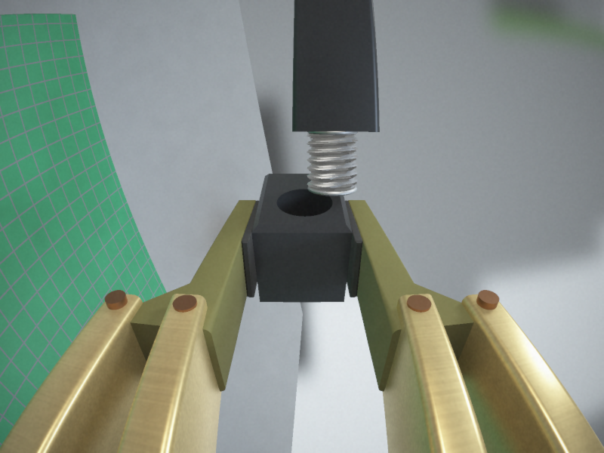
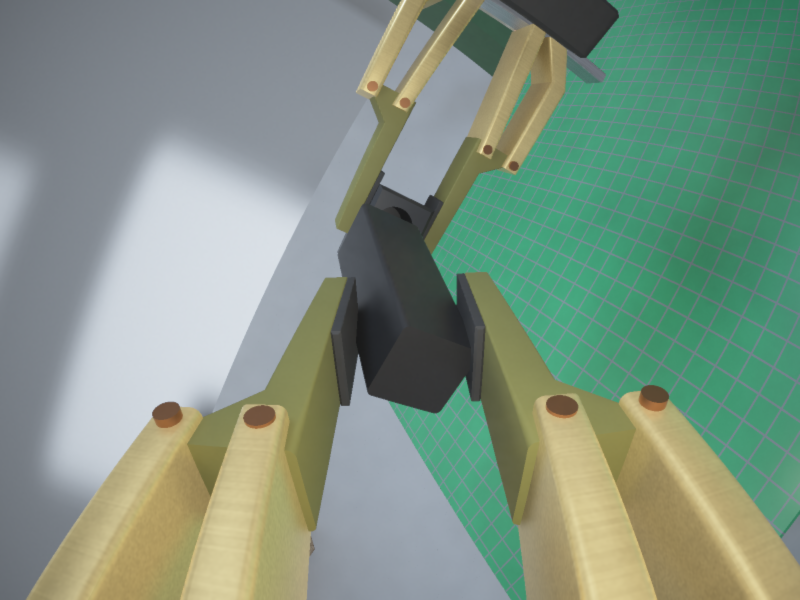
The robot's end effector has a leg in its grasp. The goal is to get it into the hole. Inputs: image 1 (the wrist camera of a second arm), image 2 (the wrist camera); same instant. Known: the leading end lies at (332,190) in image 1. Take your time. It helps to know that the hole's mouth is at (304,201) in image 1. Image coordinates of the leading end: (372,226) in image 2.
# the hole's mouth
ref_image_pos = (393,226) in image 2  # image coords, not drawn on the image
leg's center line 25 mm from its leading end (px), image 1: (332,109)
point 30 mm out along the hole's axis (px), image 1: (305,104)
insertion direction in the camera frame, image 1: [0.00, 0.83, 0.56]
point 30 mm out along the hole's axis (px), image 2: (413,234)
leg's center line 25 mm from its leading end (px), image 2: (379,247)
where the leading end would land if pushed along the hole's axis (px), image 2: (371,226)
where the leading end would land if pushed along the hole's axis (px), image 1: (332,195)

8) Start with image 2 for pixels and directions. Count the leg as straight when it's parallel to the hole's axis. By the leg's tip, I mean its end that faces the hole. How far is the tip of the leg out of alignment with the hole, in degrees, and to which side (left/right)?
5 degrees, right

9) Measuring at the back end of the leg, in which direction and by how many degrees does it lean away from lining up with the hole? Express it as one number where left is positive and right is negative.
+5°

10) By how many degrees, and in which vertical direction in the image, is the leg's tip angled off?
12° up
